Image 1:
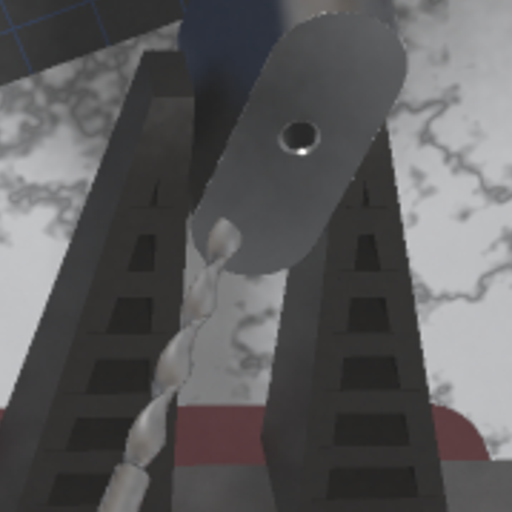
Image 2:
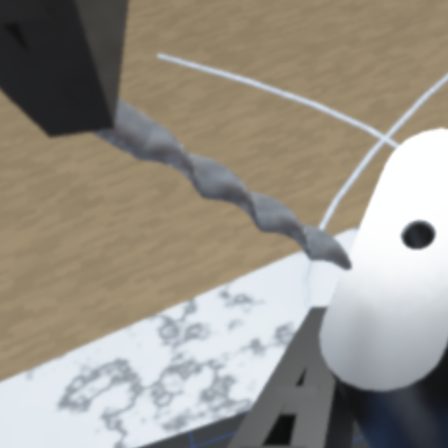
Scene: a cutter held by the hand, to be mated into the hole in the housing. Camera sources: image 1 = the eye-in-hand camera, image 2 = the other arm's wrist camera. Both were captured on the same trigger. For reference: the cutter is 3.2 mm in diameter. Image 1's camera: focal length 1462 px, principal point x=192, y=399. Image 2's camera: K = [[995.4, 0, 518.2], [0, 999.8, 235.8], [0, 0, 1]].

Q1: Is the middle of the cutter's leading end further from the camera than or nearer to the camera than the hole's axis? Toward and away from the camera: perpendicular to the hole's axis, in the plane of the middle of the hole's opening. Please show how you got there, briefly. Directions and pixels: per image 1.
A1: Image 1: leading end at x=229, y=228, hole at x=299, y=138
Image 2: leading end at x=342, y=260, hole at x=418, y=234
Let g be the gap along the axis, d the offset away from image 1's camera, and s the offset to the right in image 1
s ≈ -7.9 mm
In image 1 it looks 7.4 mm out along the axis: 0.61 g + 0.79 d + 0.04 s = 7.4
In image 2 it looks -0.7 mm out along the axis: 0.54 g - 0.84 d - 0.03 s = -0.7
Solving: g = 6.1 mm, d = 5.0 mm
Answer: Further
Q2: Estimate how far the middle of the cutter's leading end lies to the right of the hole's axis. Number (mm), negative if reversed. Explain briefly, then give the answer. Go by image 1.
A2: Leading end at x=229, y=228, hole at x=299, y=138
Gap along the axis ≈ 6.0 mm
Pushed straight in, it lands at x=225, y=189
Its miss has a component of 80.3 px to the left
Scale that way ≈ 10.16 px/mm
Offset = 80.3 / 10.16 = 7.9 mm
Answer: -7.9
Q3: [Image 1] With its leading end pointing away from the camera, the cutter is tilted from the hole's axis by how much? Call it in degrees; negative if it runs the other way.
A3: -5
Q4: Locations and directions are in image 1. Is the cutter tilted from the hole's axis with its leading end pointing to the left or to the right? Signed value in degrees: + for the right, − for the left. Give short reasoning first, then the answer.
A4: Leading end at x=229, y=228
30 mm back along its center line: x=130, y=478
If it were straight, that would be at x=254, y=463
The difference has a component of 127.5 px to the left
At about 11.76 px/mm, that's 127.5 / 11.76 = 10.8 mm
Its rear end leans asin(10.8 / 30) = 21° that way, so its leading end points to the right
Answer: 21
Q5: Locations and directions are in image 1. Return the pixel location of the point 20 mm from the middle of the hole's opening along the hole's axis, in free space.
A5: x=322, y=277
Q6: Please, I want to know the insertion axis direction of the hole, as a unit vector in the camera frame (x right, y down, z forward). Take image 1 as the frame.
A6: [-0.05, -0.73, 0.68]
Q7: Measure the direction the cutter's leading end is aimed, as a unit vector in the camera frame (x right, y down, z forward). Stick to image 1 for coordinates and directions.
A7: [0.30, -0.78, 0.55]
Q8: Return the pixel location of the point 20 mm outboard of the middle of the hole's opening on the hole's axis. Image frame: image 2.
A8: x=390, y=120
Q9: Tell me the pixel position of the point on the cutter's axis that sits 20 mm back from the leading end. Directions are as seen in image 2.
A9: x=216, y=183
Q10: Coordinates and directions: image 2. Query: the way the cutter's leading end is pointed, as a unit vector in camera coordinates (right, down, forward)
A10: [0.38, 0.34, 0.86]
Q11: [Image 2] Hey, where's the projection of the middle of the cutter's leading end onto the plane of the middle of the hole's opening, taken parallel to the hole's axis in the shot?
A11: x=353, y=289
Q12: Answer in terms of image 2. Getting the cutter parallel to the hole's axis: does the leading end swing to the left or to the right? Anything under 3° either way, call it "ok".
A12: Left
